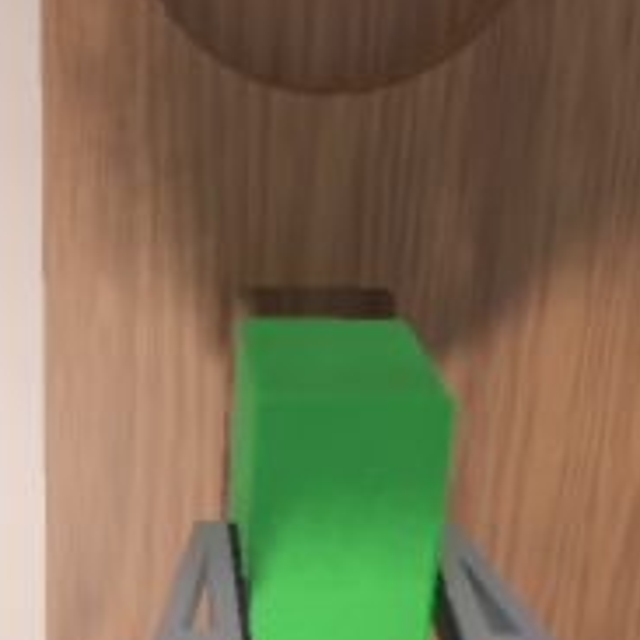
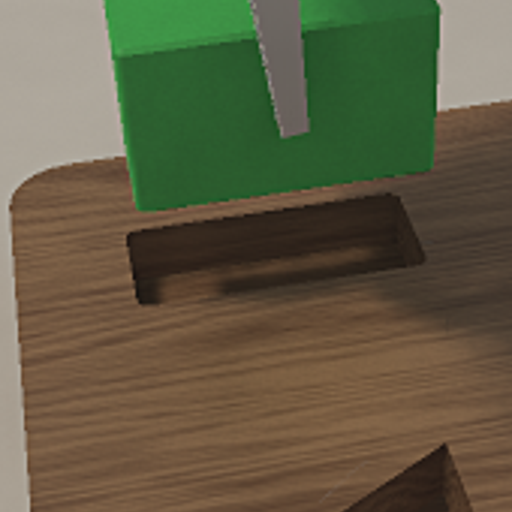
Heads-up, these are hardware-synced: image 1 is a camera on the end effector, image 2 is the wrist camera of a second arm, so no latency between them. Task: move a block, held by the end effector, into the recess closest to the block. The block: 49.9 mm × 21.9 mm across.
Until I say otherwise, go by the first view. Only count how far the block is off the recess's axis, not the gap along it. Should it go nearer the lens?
No
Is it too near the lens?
Yes
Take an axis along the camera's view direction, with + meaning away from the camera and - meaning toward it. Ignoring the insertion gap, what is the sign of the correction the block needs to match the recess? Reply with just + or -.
+
